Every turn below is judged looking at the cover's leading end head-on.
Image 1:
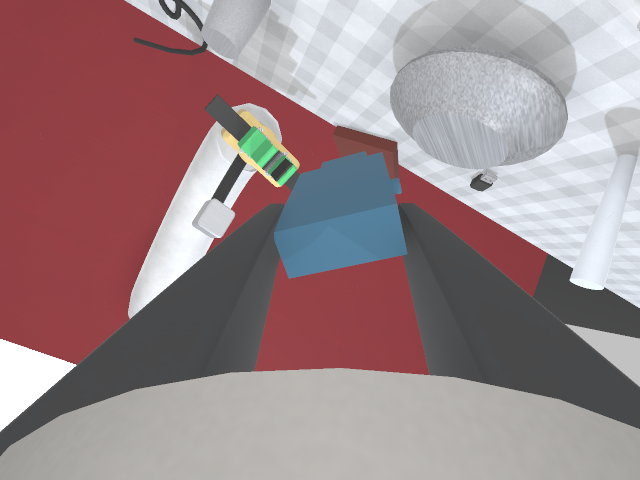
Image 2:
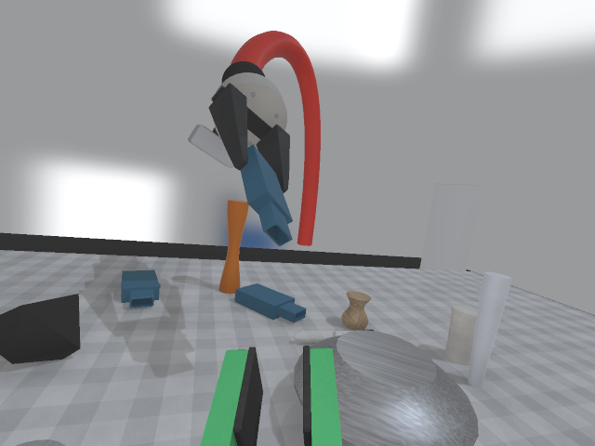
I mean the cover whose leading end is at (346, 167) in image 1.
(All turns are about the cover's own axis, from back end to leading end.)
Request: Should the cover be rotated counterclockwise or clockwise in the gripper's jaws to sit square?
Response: counterclockwise

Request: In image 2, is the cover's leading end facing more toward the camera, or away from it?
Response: toward
